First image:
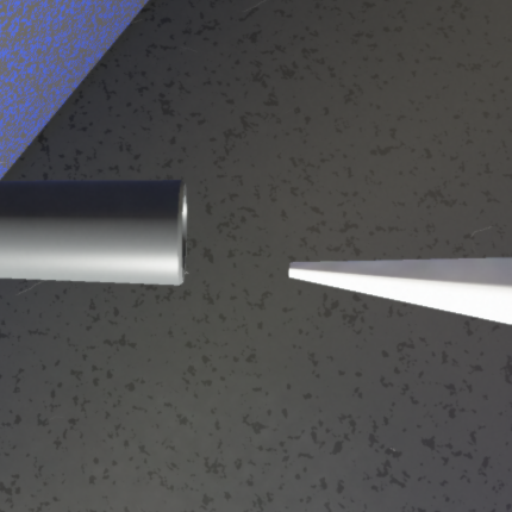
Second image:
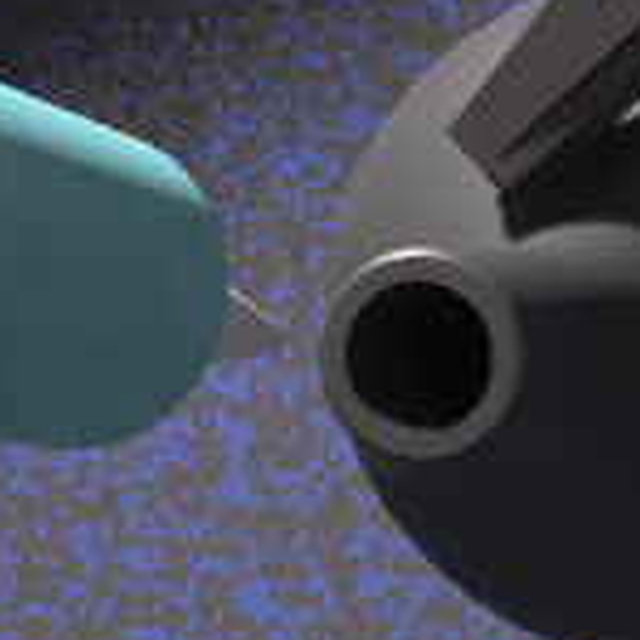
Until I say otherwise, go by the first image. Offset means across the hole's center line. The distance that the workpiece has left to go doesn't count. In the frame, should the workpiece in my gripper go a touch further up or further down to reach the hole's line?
up

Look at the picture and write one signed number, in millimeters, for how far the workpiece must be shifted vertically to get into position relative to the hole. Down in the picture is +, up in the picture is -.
-4.0 mm

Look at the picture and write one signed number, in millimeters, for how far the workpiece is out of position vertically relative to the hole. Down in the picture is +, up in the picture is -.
+4.0 mm

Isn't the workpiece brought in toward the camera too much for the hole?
No

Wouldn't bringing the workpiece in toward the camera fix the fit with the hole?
Yes

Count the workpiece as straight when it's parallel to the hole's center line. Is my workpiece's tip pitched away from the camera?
Yes.

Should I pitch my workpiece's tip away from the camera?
No.

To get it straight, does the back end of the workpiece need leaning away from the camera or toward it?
Away from the camera

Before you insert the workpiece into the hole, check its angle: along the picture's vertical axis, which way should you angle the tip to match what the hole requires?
Down

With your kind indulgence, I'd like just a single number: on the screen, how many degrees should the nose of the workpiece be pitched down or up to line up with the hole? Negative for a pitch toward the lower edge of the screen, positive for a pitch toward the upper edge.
-4°
